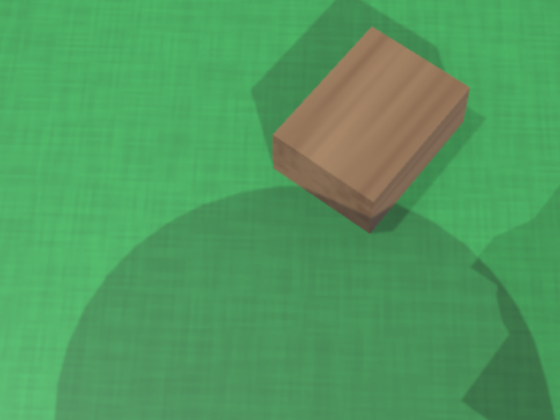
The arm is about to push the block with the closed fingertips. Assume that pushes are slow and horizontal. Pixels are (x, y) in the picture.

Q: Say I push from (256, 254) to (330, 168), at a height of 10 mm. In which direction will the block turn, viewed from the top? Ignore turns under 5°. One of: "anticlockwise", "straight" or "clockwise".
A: straight
